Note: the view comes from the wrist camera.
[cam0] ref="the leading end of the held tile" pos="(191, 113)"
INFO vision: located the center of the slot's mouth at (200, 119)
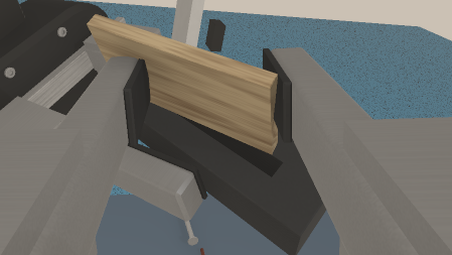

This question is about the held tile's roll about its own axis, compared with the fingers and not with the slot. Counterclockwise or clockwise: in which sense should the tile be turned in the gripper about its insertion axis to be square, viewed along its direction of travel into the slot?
Counterclockwise
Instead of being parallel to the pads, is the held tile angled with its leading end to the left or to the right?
Right
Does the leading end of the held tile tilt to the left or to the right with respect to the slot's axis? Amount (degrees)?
Right, 6°
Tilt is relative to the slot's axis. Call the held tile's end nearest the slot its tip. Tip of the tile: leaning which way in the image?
Right
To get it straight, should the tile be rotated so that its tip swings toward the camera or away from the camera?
Toward the camera
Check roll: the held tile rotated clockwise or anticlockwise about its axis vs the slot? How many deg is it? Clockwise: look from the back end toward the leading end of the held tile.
Anticlockwise, 10°
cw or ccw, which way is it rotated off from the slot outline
ccw
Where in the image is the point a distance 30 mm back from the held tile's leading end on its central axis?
(174, 58)
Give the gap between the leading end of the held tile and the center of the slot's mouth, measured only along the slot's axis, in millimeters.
3.7 mm
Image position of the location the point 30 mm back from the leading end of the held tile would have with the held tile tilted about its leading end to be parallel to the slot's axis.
(185, 48)
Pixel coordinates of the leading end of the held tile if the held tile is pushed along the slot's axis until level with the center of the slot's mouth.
(192, 120)
